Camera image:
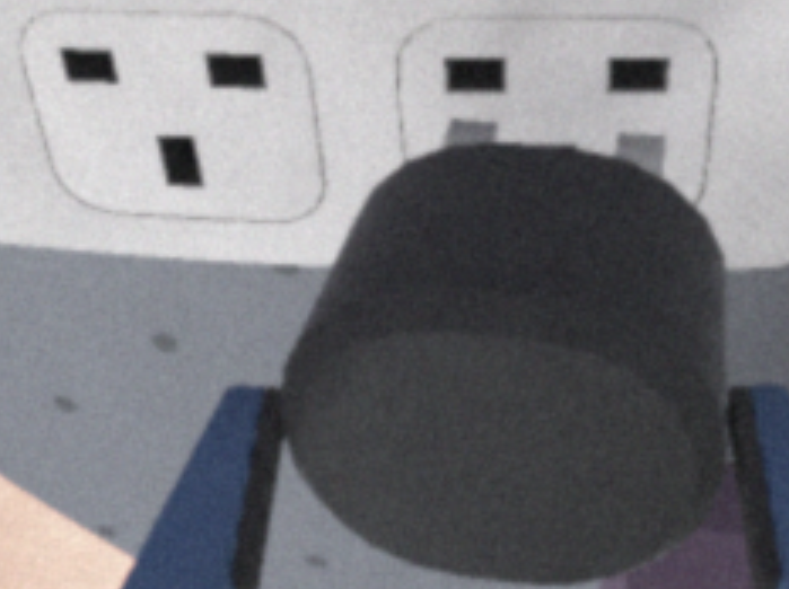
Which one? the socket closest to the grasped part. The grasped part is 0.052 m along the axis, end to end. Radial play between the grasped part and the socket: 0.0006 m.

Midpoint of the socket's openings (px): [556, 130]
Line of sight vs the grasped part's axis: 34 deg
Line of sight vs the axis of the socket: 38 deg
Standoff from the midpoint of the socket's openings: 9.4 mm
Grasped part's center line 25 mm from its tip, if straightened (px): [555, 335]
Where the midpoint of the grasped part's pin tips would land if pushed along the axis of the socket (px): [555, 155]

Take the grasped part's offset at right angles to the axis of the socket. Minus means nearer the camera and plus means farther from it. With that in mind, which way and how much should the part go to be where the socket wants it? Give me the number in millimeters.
-4.4 mm

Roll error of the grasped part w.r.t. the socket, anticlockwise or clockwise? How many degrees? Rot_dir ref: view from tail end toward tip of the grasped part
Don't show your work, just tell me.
Clockwise, 1 deg

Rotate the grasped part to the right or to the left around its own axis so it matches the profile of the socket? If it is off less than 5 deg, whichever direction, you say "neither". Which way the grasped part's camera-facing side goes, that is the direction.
neither

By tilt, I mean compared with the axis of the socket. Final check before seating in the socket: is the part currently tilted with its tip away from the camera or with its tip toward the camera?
It is tilted with its tip 9° away from the camera.

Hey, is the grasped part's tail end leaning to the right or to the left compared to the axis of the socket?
Left

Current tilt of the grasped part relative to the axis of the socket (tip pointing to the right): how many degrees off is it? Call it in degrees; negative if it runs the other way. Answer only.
7
